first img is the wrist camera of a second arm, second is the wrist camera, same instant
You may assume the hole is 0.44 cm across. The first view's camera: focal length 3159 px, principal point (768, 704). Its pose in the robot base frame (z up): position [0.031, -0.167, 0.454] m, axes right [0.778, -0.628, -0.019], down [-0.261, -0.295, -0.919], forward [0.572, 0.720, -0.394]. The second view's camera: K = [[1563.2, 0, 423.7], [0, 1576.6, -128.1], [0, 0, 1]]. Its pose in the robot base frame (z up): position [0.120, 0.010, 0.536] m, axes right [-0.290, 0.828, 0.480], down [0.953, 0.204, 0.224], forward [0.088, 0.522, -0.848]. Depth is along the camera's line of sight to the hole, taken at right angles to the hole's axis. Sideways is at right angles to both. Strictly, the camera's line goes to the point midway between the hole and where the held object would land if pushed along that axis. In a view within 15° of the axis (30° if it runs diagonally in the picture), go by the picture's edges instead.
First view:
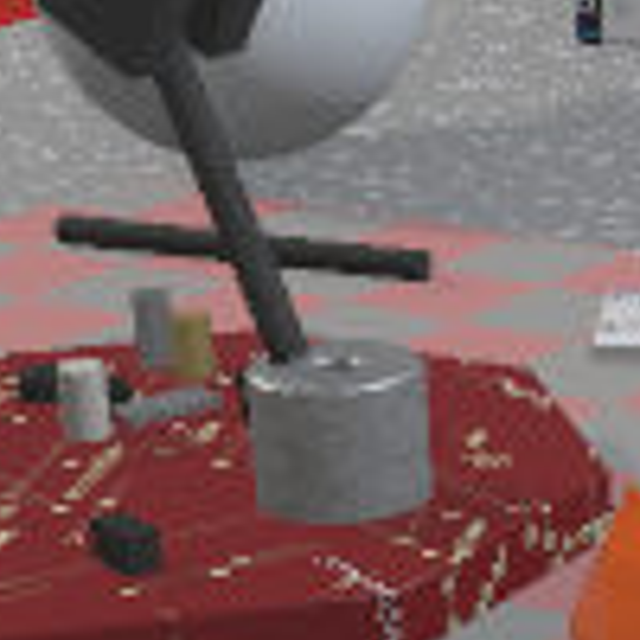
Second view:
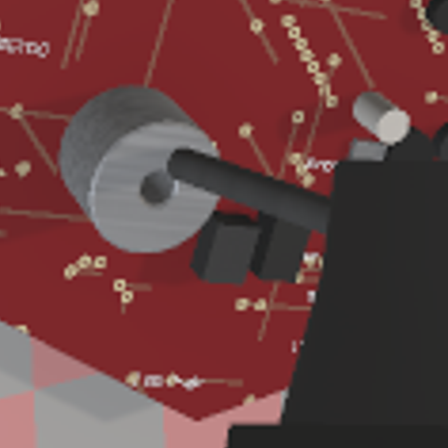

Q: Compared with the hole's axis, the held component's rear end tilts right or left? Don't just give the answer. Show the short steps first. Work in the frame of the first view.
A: Leading end at (291, 359)
20 mm back along its center line: (212, 165)
If it were straight, that would be at (275, 157)
The difference has a component of 63.7 px left
At about 10.59 px/mm, that's 63.7 / 10.59 = 6.0 mm
Its rear end leans asin(6.0 / 20) = 17° that way, so its leading end points right
Final answer: left
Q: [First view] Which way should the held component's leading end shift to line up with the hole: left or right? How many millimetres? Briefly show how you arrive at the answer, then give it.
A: Leading end at (291, 359), hole at (334, 363)
Gap along the axis ≈ 0.9 mm
Pushed straight in, it lands at (292, 368)
Its miss has a component of 42.5 px left
Scale that way ≈ 10.32 px/mm
Offset = 42.5 / 10.32 = 4.1 mm
Final answer: 4.1 mm right
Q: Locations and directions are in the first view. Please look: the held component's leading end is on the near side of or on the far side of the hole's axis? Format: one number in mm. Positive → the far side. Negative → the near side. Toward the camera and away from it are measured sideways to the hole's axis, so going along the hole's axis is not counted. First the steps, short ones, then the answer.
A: The first view: leading end at (291, 359), hole at (334, 363)
The second view: leading end at (180, 163), hole at (158, 189)
Let g be the gap along the axis, d the offset away from the first view's camera, and s the offset to the right in the first view
s ≈ -4.1 mm
In the first view it looks 0.6 mm out along the axis: 0.96 g + 0.29 d = 0.6
In the second view it looks -0.7 mm out along the axis: 0.52 g + 0.85 d + 0.12 s = -0.7
Solving: g = 0.9 mm, d = -0.8 mm
Final answer: -0.8
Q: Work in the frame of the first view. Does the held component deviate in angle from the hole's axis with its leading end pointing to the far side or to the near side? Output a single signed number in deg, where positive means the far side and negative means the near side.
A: -11
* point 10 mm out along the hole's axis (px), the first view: (327, 264)
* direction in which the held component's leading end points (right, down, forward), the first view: [0.34, 0.91, 0.24]
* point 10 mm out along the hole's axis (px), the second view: (187, 222)
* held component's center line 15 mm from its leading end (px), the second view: (263, 192)
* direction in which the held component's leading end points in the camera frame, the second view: [-0.75, -0.11, 0.65]
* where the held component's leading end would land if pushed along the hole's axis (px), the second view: (177, 160)
